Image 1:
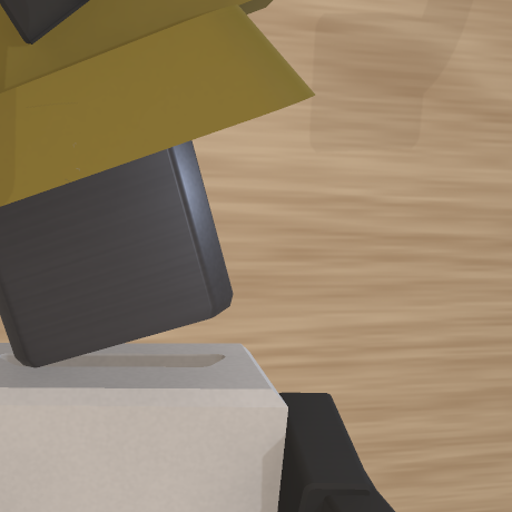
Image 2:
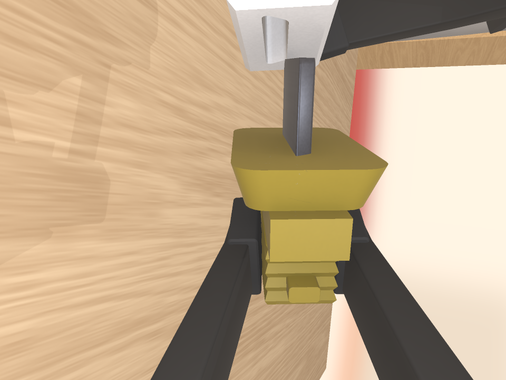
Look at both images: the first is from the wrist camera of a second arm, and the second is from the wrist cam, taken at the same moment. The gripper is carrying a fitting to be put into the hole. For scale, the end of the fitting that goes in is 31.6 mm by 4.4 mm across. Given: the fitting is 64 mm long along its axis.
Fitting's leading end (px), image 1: (122, 339)
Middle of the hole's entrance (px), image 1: (111, 360)
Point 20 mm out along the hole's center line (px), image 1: (114, 223)
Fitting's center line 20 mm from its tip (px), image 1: (78, 199)
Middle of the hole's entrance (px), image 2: (275, 43)
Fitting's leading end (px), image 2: (298, 58)
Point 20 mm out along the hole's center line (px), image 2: (277, 116)
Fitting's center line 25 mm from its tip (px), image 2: (295, 149)
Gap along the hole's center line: 4.9 mm
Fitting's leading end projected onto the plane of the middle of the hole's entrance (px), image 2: (298, 40)
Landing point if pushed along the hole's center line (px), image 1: (121, 373)
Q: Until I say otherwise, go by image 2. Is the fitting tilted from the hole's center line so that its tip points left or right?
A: Right
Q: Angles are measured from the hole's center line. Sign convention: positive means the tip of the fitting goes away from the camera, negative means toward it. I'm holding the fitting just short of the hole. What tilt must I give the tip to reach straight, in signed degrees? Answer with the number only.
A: 18
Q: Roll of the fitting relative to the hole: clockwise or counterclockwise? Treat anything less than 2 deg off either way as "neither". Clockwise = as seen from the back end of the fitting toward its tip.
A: Clockwise
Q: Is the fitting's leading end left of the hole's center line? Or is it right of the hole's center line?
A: Right
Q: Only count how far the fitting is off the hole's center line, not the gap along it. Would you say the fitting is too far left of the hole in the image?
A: No
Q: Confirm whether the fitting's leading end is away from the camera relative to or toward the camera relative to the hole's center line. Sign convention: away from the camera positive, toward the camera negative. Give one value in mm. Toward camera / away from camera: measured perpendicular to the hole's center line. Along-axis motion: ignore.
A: -0.9
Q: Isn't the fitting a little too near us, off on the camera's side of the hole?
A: Yes
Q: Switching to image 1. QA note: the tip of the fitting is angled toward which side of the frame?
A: Right
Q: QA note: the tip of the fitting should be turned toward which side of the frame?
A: Left
